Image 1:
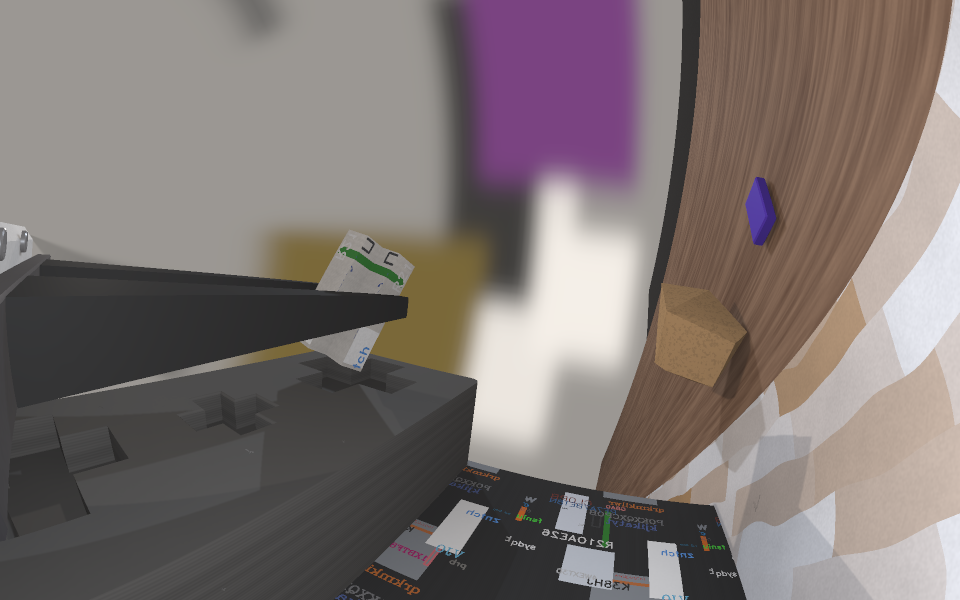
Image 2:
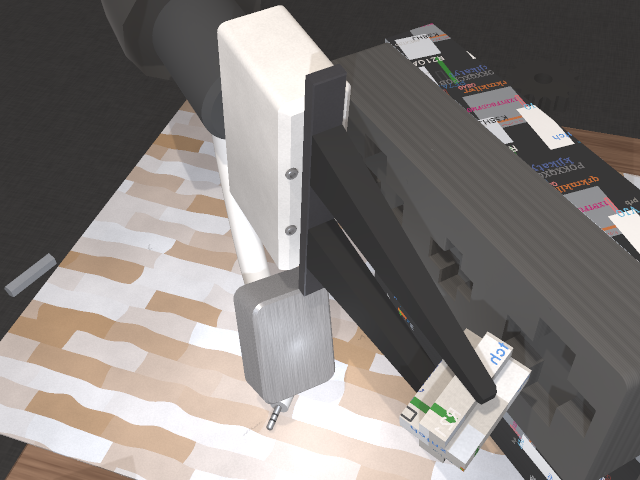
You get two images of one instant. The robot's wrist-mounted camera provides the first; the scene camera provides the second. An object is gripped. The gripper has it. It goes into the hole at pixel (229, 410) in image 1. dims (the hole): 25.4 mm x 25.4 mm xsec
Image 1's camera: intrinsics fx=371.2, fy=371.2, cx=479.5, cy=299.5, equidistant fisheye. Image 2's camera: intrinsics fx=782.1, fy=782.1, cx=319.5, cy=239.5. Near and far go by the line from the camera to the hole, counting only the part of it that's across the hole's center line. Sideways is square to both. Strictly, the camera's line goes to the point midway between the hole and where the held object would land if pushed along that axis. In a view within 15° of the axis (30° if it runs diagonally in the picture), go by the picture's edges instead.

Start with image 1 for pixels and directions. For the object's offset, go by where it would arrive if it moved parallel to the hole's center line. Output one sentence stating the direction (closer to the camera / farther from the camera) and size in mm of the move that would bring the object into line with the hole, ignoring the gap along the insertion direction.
Move it 27.3 mm closer to the camera.

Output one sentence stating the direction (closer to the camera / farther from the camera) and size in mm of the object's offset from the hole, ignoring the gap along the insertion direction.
The object is 27.3 mm farther from the camera.

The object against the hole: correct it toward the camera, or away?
toward the camera

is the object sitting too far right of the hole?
yes

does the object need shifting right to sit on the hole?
no

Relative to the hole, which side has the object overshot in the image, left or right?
Right

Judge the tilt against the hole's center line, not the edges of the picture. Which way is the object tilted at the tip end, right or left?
Left

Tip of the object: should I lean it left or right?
Right.

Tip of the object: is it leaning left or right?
Left.

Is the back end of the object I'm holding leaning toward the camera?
No.

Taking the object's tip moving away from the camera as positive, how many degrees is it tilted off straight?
-3°

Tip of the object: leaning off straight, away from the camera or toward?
Toward
